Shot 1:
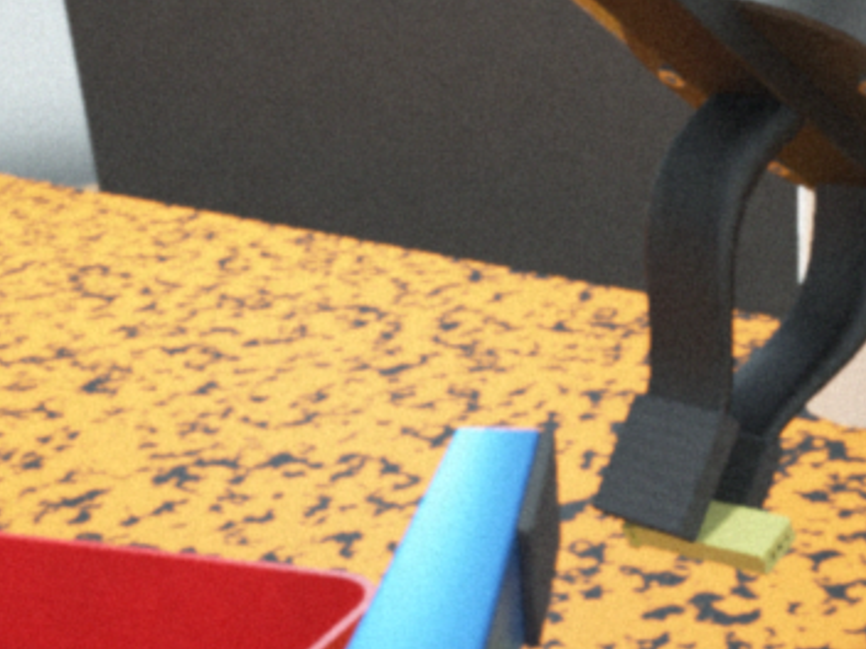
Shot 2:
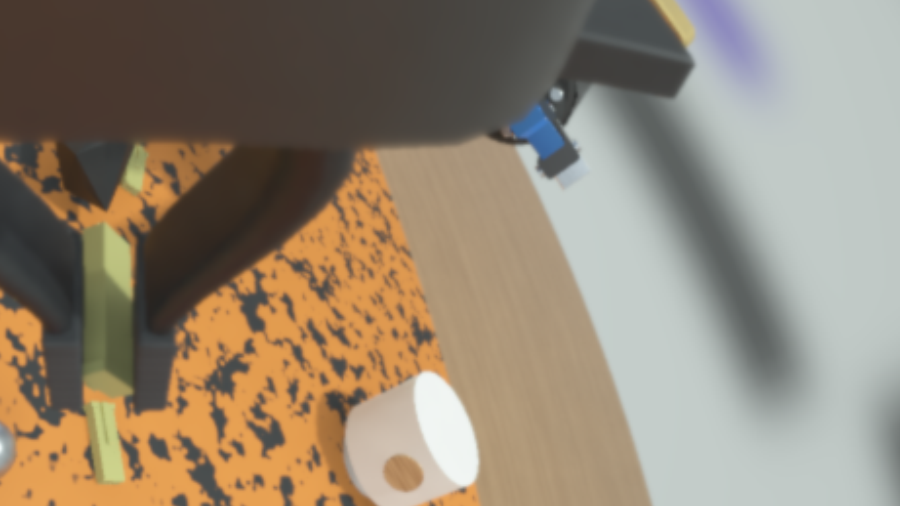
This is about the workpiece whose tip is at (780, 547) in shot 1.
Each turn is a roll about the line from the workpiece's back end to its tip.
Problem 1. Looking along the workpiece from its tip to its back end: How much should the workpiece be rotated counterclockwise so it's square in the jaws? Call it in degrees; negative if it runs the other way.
31
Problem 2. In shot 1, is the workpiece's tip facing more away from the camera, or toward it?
Toward
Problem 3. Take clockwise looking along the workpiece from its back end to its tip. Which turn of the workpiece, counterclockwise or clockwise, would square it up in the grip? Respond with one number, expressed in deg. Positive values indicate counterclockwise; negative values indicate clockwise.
-31
